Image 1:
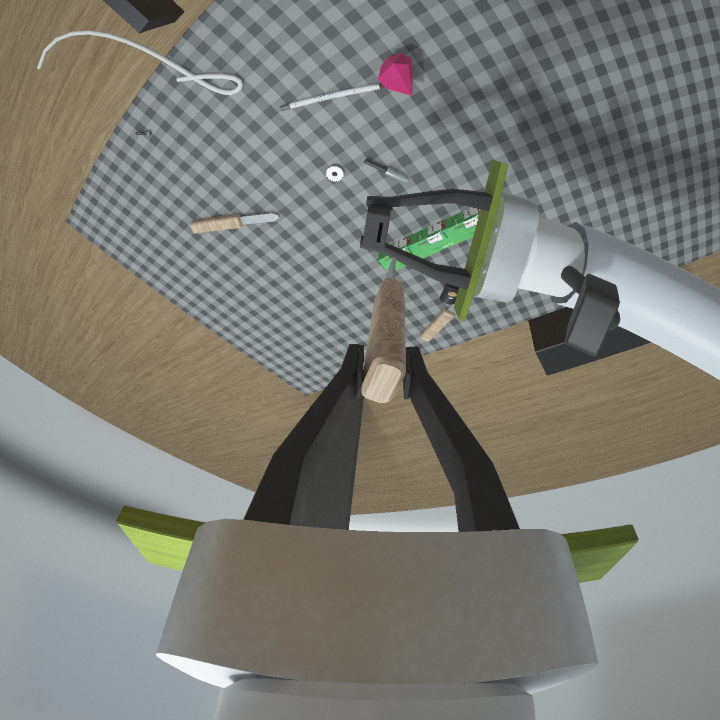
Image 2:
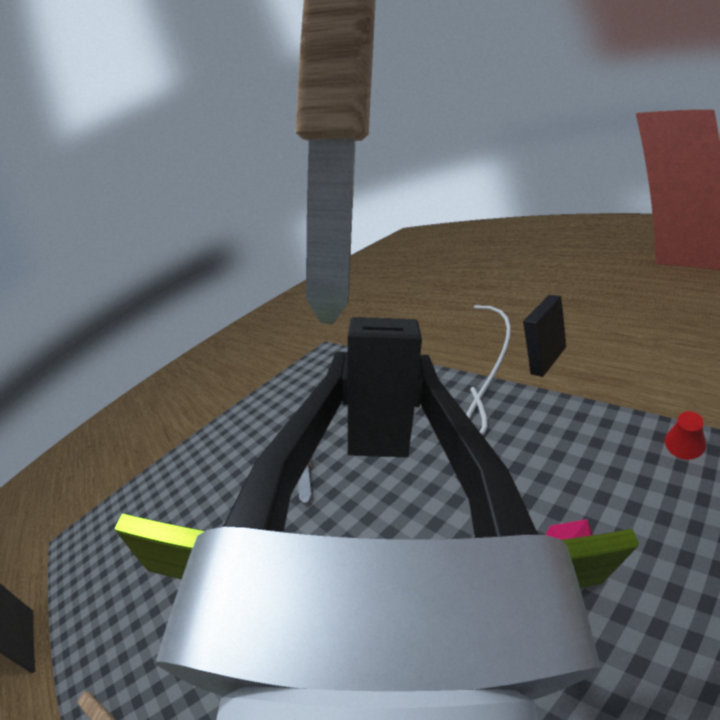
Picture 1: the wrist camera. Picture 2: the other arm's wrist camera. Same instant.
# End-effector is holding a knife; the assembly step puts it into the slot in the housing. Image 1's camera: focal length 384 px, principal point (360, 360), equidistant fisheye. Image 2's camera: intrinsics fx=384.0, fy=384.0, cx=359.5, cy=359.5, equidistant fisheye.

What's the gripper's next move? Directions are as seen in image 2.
Tilt the knife's tail end 3° nearer to the camera, pivoting on its tip. Twist it 11° anticlockwise, as seen from its tail end. Move the knife 19.6 mm to the right and 10.4 mm further from the camera. Then slide it straight in.

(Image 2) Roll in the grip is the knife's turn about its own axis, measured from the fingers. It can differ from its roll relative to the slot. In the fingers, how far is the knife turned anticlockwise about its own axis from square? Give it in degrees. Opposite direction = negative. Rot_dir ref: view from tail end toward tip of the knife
-18

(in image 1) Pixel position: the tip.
(391, 263)

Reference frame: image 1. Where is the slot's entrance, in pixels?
(379, 232)

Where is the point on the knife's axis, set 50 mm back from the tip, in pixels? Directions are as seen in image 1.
(389, 288)

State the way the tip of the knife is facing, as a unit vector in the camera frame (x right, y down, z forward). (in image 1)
[0.09, -0.53, 0.84]

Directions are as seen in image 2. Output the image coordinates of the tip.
(327, 323)

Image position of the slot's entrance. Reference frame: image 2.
(383, 328)

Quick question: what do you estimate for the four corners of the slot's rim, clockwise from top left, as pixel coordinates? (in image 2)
(363, 326), (403, 327), (403, 330), (362, 329)

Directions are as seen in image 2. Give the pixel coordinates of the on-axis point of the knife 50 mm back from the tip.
(330, 169)

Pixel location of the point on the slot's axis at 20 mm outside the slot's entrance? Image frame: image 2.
(385, 275)

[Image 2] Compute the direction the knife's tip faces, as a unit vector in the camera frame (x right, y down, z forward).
[-0.05, 0.89, 0.45]

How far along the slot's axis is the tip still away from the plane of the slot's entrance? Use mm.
6.3 mm

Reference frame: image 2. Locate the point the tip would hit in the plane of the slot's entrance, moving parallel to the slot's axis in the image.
(327, 340)

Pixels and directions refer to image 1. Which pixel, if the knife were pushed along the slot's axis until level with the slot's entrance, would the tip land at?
(391, 260)

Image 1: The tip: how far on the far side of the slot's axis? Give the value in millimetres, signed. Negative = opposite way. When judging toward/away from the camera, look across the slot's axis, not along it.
+21.0

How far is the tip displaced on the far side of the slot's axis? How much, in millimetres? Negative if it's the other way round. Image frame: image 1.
+21.0
